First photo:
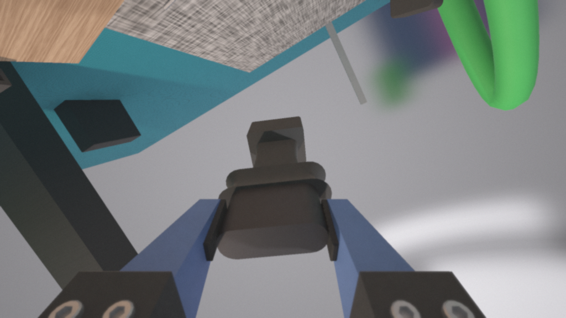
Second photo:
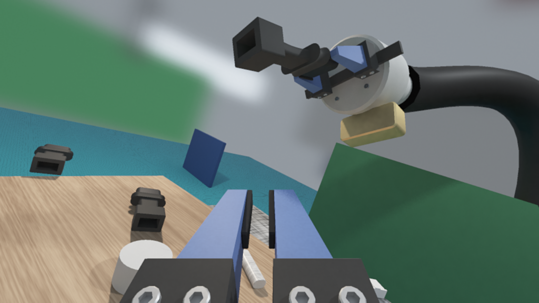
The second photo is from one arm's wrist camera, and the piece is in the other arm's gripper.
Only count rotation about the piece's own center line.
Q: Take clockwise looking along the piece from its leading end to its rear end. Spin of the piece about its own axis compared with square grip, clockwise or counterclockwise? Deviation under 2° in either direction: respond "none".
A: Clockwise
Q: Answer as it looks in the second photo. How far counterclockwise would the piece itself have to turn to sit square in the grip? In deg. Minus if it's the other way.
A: 7
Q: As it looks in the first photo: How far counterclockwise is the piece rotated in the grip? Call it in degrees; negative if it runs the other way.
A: 7
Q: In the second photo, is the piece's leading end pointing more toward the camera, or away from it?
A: Toward
